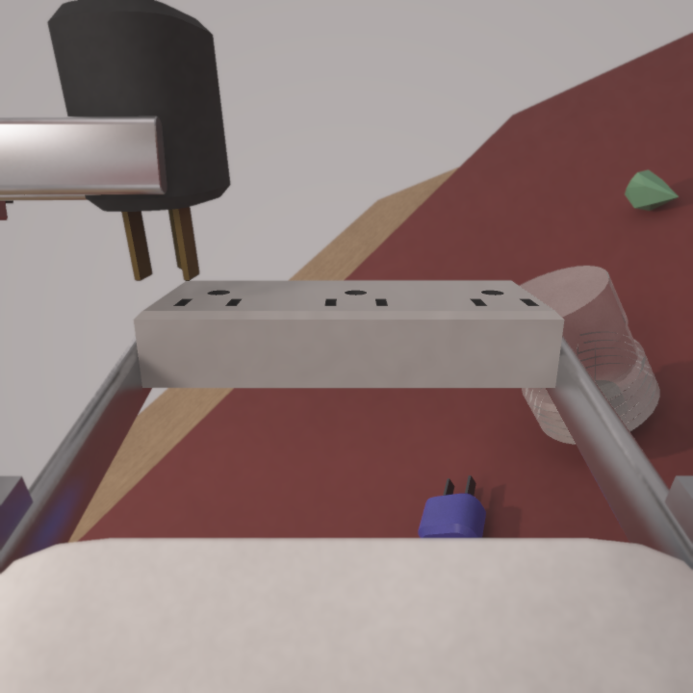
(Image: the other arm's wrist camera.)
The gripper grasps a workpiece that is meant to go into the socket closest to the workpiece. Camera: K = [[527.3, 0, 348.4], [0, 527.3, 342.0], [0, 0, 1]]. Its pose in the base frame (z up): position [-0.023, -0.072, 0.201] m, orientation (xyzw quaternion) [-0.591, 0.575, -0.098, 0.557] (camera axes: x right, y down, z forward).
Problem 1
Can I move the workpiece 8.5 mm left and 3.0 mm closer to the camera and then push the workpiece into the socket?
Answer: No. That move goes the wrong way. Tilt the workpiece's rear end 3° right and 2° farther from the camera, pivoting on its tip. Twist it 8° counterclockwise, as seen from its rear end. Move the workpiece 8.5 mm right and 3.0 mm closer to the camera. Then guide it straight in.

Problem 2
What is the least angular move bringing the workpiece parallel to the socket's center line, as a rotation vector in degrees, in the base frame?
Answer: [1, 4, 1]

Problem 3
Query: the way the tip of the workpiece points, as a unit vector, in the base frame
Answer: [-0.24, 0.43, -0.87]

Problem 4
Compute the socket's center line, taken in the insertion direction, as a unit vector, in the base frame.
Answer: [-0.30, 0.44, -0.85]

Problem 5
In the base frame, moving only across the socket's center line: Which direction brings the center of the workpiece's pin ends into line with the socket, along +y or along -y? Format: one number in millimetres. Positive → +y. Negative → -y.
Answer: -7.3
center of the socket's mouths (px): (213, 297)
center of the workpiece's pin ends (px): (177, 273)
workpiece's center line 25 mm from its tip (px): (160, 171)
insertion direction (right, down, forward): [0.00, 0.95, 0.31]
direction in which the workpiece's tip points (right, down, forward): [0.04, 0.93, 0.37]
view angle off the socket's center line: 77°
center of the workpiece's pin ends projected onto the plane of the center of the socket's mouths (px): (179, 297)
